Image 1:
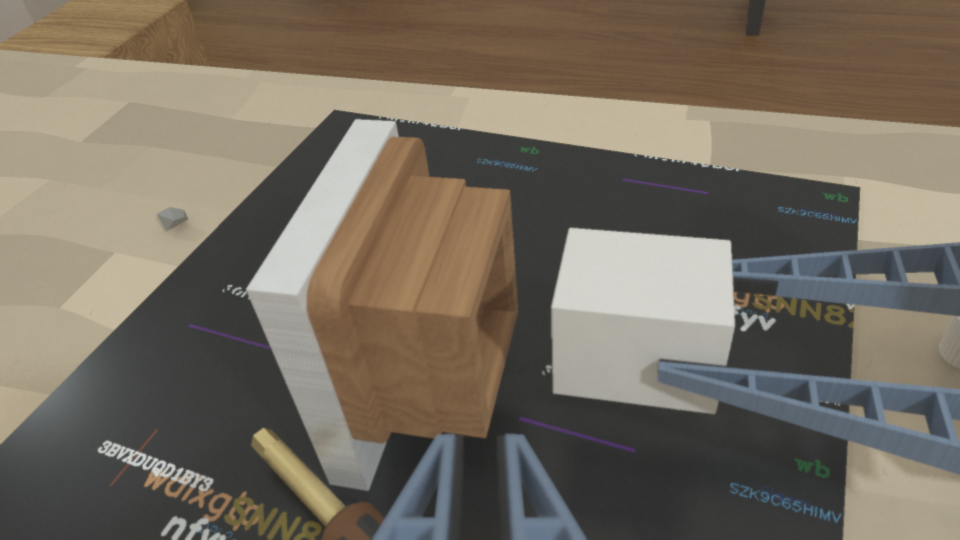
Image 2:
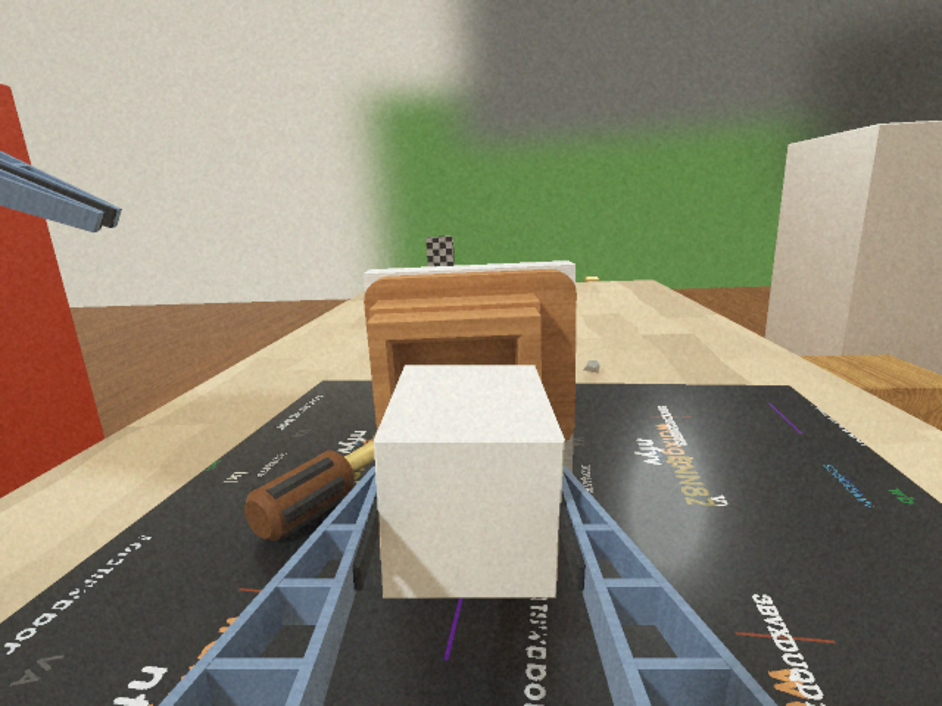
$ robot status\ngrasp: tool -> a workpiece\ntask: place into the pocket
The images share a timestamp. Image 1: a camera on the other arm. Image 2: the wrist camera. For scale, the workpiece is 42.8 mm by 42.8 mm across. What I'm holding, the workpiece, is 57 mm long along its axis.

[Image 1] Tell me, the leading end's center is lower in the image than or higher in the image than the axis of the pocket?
higher

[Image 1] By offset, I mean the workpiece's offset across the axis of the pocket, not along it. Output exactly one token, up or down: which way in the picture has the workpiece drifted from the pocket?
up

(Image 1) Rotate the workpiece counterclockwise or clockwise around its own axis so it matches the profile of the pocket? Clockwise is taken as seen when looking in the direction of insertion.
counterclockwise

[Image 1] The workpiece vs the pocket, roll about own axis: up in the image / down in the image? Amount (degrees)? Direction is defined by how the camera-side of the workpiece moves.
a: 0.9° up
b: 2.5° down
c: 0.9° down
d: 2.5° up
d

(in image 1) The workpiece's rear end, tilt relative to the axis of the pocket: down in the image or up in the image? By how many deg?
0.0°

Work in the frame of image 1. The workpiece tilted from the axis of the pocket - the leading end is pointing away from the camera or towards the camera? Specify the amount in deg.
0.0°

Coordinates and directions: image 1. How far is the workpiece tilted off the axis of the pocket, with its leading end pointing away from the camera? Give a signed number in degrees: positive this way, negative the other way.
0.0

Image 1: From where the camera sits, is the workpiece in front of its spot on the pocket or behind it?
behind
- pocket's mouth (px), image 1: (497, 313)
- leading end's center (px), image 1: (560, 310)
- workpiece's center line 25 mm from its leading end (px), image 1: (630, 317)
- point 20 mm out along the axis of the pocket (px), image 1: (551, 319)
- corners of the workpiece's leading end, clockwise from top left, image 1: (568, 228), (568, 311), (552, 393), (551, 307)
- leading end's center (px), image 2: (469, 424)
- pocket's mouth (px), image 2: (457, 401)
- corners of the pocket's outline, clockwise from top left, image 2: (391, 345), (518, 339), (520, 454), (401, 459)
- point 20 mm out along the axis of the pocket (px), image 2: (456, 422)
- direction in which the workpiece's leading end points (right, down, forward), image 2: [0.00, -0.28, 0.96]
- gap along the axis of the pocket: 23 mm
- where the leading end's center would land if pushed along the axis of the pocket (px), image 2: (469, 400)
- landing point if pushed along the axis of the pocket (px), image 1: (500, 303)

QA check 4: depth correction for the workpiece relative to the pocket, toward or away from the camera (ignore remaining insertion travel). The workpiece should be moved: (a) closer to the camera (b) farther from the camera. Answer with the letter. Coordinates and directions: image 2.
b

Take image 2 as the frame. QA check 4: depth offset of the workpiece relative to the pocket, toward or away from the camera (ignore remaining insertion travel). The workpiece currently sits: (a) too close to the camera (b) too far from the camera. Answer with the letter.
a
